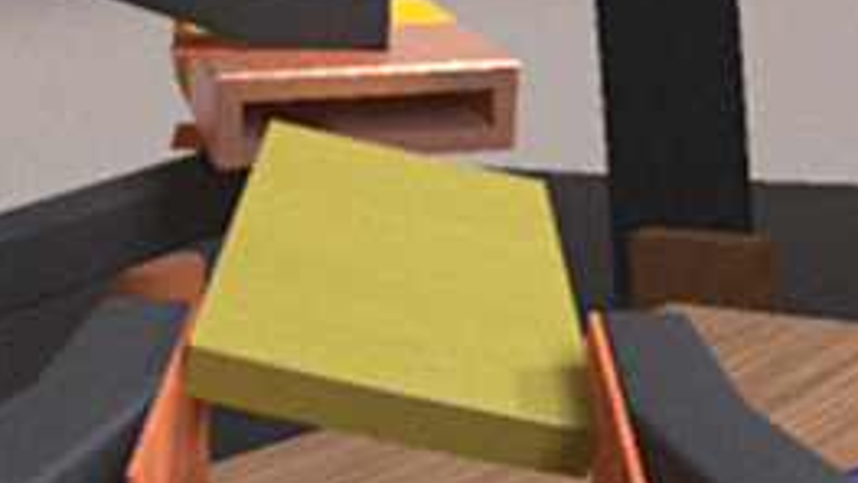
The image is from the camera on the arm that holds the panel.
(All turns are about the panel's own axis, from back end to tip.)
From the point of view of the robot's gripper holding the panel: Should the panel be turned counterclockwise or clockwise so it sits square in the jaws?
counterclockwise
